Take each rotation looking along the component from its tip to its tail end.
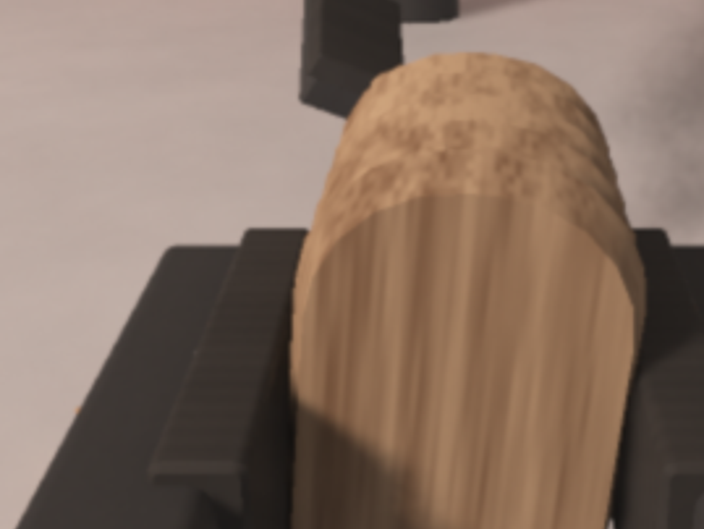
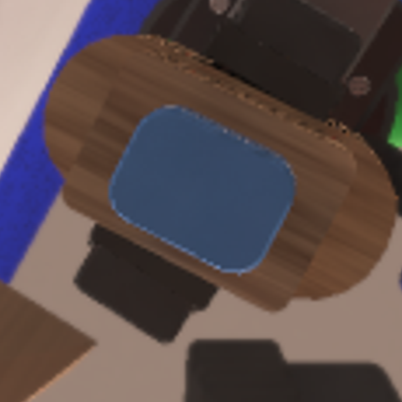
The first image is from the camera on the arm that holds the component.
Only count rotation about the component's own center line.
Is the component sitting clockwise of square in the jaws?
no
